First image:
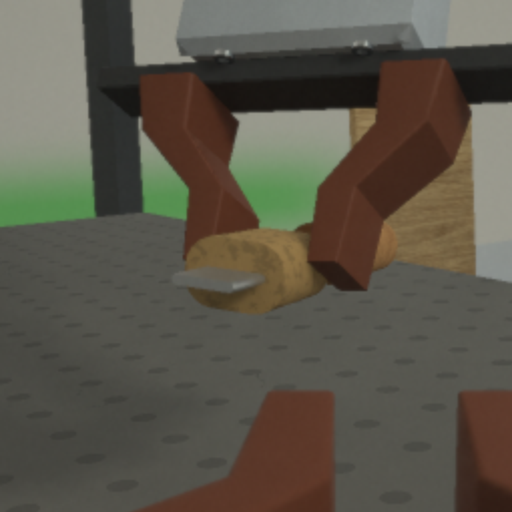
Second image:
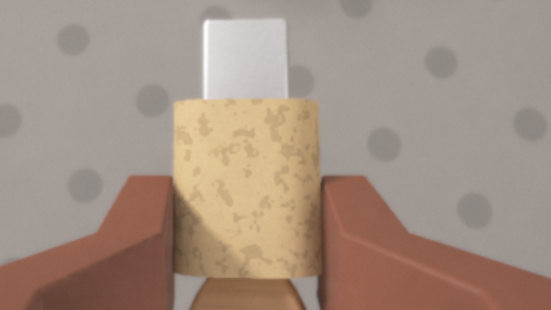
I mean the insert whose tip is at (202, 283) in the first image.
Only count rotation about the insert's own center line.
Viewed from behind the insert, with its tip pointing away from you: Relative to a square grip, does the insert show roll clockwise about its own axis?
No
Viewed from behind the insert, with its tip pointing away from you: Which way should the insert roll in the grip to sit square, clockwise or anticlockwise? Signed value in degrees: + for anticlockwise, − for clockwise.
-7
